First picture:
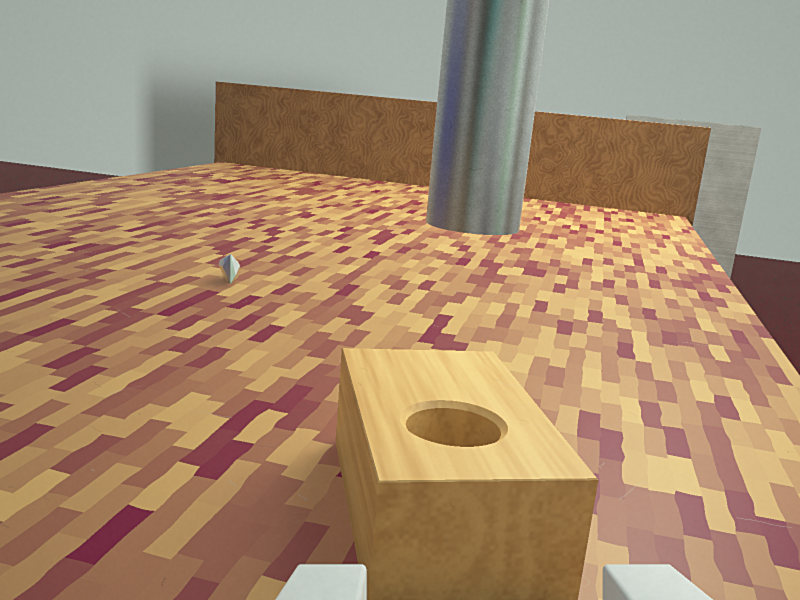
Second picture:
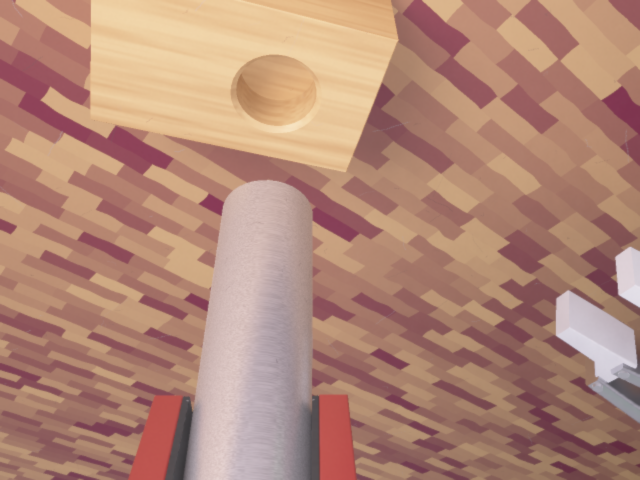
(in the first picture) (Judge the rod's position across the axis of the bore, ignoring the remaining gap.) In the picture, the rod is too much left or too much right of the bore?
Too much left

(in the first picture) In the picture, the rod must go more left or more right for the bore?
More right

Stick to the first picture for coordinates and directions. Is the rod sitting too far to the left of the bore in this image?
Yes
